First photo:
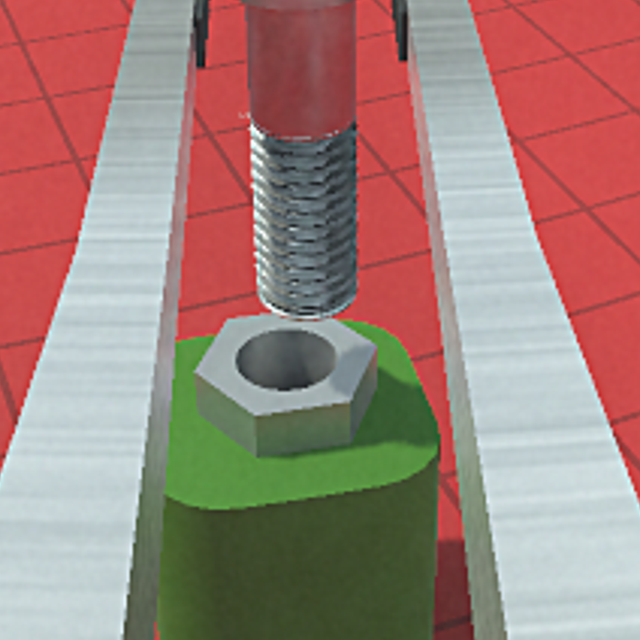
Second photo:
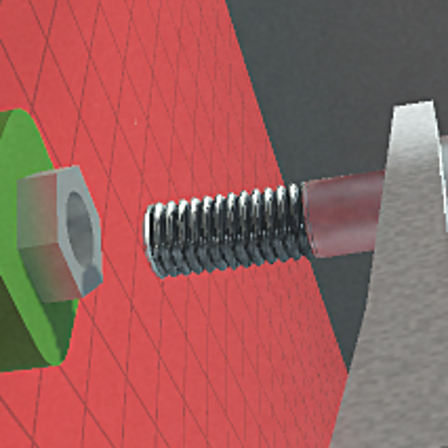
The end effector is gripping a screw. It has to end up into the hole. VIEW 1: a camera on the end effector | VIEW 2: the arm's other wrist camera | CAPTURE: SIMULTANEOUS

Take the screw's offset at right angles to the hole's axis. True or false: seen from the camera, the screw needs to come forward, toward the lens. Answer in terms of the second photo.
False
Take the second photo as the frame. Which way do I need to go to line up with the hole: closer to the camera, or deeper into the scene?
Deeper into the scene.
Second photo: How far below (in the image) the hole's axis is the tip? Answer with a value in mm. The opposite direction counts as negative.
+3.6
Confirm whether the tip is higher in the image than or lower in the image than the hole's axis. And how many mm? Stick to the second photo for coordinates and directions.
3.6 mm lower
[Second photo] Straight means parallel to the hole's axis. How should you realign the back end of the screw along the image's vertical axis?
Tilt it up
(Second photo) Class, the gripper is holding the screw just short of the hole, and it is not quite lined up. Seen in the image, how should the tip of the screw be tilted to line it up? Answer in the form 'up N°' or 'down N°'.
down 2°
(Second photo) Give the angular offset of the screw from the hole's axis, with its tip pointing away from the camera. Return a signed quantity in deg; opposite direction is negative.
+3
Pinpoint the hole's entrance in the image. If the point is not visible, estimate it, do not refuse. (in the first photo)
(286, 359)
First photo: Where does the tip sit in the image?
(307, 291)
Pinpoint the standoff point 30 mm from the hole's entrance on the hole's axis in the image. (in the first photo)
(279, 150)
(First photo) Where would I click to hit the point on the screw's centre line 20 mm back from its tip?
(304, 151)
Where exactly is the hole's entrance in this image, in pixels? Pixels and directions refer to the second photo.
(80, 230)
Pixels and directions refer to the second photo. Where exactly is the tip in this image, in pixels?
(154, 241)
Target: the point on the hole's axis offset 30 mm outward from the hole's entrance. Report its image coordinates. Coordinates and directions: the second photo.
(264, 199)
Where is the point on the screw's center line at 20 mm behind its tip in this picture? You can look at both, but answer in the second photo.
(279, 224)
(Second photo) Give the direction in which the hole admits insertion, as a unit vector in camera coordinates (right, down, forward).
[-0.98, 0.19, 0.03]
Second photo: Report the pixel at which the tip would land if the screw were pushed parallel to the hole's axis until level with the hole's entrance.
(81, 253)
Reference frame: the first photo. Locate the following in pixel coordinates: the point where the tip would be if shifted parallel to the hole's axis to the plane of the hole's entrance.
(309, 371)
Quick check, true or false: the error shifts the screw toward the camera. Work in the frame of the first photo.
True
